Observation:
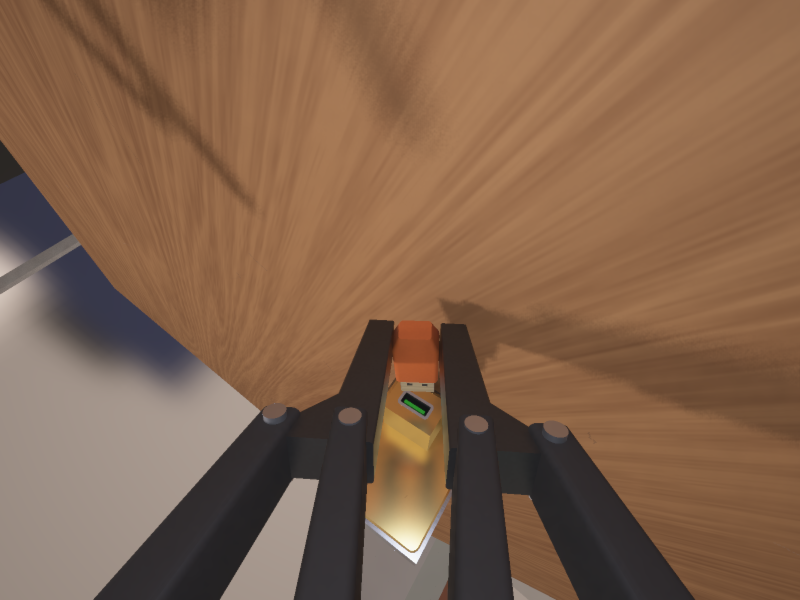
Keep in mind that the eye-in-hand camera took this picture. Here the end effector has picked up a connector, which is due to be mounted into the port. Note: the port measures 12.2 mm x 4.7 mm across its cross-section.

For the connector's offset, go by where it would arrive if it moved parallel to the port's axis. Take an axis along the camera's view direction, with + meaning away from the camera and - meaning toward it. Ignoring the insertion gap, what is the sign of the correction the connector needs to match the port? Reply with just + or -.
+
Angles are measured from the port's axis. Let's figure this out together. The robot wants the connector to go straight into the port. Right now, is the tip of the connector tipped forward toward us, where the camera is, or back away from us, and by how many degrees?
Forward toward us, 1.8 degrees.
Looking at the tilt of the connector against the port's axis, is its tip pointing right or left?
right
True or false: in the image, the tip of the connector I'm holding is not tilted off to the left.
True
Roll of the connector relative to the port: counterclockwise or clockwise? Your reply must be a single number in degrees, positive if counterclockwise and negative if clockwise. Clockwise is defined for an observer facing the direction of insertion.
29.7
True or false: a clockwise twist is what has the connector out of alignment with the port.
False
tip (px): (417, 386)
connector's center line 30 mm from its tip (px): (415, 342)
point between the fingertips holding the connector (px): (416, 337)
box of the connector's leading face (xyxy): [401, 379, 434, 392]
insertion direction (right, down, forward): [0.01, 0.60, 0.80]
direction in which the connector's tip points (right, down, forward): [0.06, 0.62, 0.78]
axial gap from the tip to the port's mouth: 21.5 mm
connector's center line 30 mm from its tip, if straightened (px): (420, 345)
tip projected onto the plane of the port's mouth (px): (416, 407)
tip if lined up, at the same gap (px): (416, 382)
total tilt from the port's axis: 3.5°
